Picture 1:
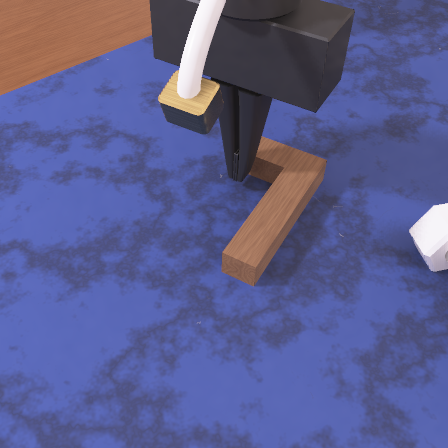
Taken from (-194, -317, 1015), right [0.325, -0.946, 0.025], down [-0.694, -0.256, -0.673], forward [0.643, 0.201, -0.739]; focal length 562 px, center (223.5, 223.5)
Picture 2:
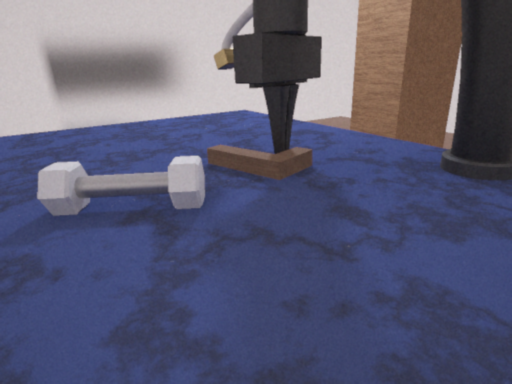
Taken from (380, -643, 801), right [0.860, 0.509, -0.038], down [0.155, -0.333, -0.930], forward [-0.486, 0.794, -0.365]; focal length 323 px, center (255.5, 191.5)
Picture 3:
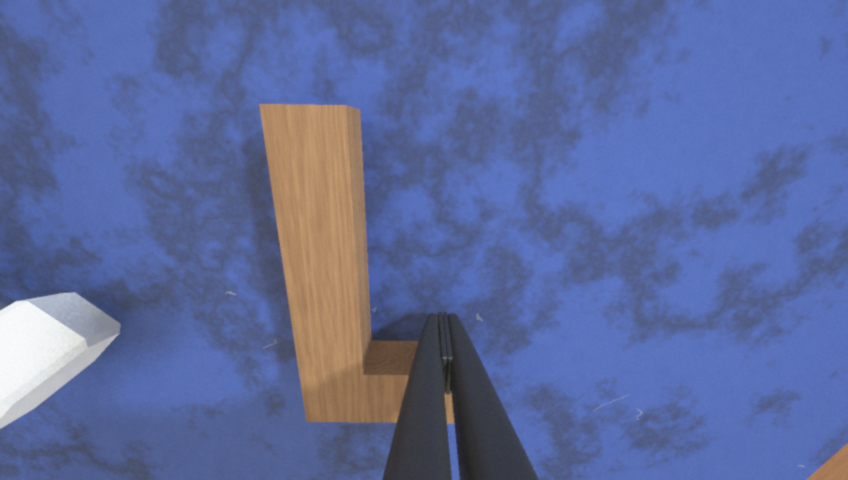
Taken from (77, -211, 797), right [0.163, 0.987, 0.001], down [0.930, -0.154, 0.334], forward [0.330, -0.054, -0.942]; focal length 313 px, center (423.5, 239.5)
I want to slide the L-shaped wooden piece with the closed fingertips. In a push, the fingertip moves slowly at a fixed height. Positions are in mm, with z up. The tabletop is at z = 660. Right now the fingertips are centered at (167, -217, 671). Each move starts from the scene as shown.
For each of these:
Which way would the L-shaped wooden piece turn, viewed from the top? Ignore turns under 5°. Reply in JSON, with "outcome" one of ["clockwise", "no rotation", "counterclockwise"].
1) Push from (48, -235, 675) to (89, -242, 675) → {"outcome": "no rotation"}
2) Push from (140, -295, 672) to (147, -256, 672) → {"outcome": "no rotation"}
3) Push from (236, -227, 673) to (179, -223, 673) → {"outcome": "counterclockwise"}
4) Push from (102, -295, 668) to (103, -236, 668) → {"outcome": "clockwise"}
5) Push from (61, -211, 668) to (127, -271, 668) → {"outcome": "counterclockwise"}
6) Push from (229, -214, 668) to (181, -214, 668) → {"outcome": "counterclockwise"}
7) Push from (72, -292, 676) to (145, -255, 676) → {"outcome": "clockwise"}
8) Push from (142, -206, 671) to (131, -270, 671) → {"outcome": "counterclockwise"}
